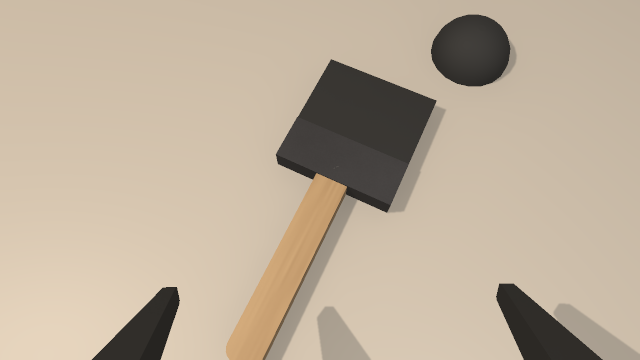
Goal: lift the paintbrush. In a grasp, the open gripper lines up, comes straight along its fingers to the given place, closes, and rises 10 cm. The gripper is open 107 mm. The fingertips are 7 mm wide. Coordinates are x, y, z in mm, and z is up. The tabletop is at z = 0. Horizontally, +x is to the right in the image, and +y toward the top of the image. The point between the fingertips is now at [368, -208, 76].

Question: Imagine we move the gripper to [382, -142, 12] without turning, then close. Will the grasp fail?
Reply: Yes.

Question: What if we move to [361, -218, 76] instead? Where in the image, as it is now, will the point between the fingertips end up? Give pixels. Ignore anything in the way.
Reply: [316, 323]

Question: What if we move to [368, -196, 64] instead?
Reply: [336, 262]

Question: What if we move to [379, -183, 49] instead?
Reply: [359, 238]

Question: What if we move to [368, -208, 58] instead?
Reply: [336, 298]
